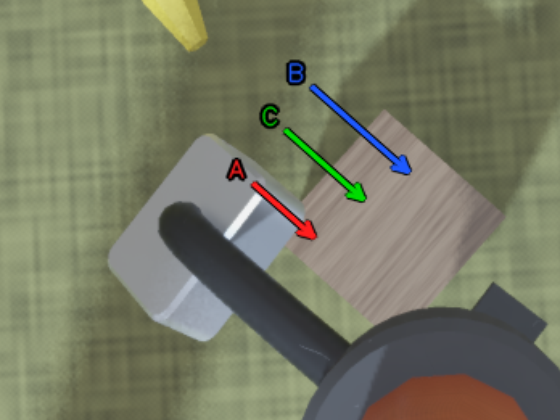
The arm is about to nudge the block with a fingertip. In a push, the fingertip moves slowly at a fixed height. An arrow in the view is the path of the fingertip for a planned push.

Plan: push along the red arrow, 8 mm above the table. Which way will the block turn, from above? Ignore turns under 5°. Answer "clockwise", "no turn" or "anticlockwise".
anticlockwise
